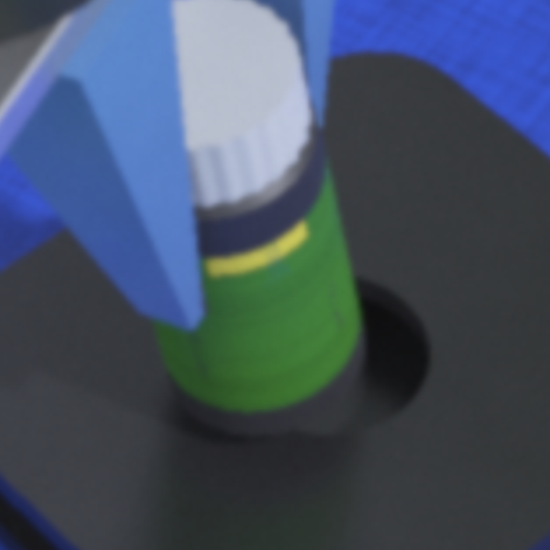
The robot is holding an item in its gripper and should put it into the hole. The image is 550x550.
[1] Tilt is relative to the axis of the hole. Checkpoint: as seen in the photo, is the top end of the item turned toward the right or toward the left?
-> left
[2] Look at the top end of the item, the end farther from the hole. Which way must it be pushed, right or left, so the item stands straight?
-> Right
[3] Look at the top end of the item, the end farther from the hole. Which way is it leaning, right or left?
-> Left
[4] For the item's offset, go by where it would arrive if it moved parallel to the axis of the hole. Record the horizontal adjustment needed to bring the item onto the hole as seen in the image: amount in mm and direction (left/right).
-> 9 mm right
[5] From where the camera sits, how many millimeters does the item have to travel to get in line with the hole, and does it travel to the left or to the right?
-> 9 mm, to the right
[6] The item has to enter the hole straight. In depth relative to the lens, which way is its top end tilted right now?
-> Toward the lens
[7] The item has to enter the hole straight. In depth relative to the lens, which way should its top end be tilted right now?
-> Away from the lens
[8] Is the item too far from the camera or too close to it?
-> Too close to the camera, by 5 mm.
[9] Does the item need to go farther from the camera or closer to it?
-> Farther from the camera, by 5 mm.
